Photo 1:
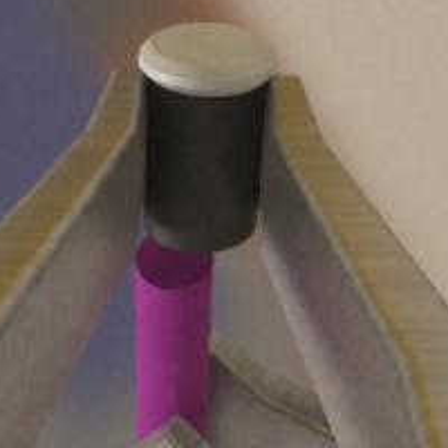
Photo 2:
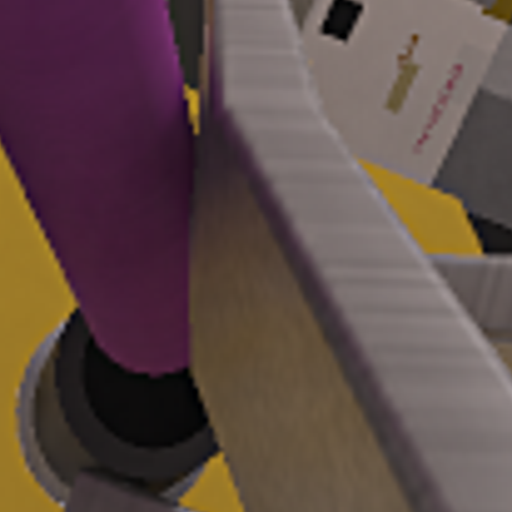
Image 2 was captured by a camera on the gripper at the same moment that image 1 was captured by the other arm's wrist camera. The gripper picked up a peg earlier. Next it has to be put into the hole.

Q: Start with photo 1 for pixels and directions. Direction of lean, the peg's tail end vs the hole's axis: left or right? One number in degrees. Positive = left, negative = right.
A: -1
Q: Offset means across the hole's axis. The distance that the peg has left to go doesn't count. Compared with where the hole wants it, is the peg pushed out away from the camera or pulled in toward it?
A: Pushed out
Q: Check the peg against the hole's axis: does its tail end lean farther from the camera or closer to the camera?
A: Farther
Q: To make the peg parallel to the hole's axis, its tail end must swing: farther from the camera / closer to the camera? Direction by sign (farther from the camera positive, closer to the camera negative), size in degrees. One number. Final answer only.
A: -14
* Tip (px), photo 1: (174, 256)
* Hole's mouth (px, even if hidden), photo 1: (200, 218)
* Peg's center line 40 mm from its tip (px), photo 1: (172, 404)
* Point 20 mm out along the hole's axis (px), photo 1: (195, 322)
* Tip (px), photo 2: (157, 298)
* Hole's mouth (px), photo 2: (154, 369)
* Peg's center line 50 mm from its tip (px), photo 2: (91, 106)
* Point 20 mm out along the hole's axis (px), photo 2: (186, 333)
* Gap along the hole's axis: 9 mm
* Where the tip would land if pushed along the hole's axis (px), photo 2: (144, 316)
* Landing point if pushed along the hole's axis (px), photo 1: (176, 208)
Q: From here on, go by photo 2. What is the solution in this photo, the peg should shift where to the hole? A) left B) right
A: B
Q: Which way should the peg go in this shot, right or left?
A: It should go right.
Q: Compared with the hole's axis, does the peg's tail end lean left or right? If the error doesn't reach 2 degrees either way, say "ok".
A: Left
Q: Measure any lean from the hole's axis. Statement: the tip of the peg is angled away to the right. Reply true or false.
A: true
